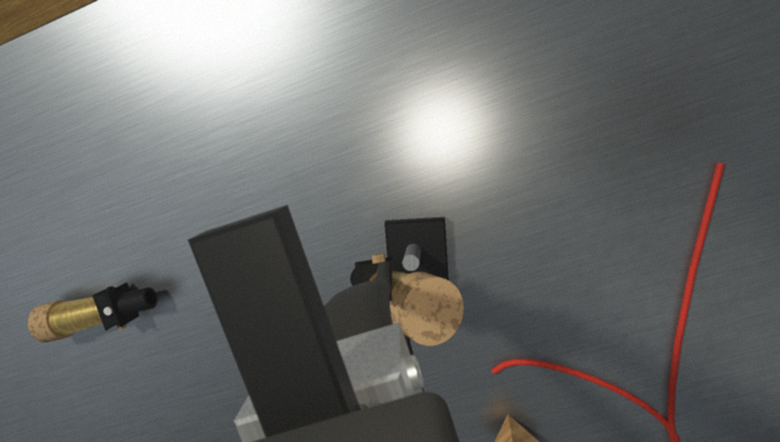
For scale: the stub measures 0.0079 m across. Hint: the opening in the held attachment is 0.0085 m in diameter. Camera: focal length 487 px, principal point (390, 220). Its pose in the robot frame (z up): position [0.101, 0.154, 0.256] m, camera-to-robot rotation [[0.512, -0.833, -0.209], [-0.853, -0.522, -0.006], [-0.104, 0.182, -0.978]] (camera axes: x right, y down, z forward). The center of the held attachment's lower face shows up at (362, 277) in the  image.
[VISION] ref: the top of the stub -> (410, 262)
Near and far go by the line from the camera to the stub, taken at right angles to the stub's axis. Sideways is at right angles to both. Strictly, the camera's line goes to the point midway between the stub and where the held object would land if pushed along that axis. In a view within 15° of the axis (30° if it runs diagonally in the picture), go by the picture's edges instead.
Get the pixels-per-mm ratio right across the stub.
2.1
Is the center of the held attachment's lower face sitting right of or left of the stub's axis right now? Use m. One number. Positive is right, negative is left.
-0.0183
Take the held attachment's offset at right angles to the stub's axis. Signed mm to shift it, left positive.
-18.3 mm
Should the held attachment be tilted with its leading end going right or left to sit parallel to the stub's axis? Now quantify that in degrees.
23.8 degrees right
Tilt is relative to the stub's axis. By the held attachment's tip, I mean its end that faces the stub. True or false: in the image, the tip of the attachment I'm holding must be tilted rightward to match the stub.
True
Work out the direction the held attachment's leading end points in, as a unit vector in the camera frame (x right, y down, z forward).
[-0.38, -0.05, 0.92]
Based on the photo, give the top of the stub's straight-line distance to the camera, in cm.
23.3 cm
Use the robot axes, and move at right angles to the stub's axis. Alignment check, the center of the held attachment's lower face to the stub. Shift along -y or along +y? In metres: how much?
0.0161 m -y
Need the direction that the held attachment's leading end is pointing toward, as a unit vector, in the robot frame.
[-0.35, 0.35, -0.87]
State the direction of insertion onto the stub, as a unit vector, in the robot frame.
[0.00, 0.00, -1.00]
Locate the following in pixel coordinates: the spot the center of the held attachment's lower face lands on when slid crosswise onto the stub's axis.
(408, 271)
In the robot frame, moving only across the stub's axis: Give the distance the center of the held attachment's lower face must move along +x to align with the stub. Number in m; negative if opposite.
0.0138
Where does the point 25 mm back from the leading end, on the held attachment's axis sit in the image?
(383, 287)
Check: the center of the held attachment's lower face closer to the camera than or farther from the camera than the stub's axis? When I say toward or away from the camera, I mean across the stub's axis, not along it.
farther
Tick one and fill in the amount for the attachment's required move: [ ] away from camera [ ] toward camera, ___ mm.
Toward camera, 10.6 mm
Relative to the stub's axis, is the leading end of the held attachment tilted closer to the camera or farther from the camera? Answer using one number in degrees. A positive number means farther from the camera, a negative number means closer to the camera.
17.7
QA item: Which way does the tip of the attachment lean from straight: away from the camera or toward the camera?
The tip leans 17.7° away from the camera.
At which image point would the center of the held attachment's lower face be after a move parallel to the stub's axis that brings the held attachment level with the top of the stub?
(367, 268)
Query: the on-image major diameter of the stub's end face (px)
17
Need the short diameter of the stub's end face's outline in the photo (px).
16
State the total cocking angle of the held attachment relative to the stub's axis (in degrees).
29.3
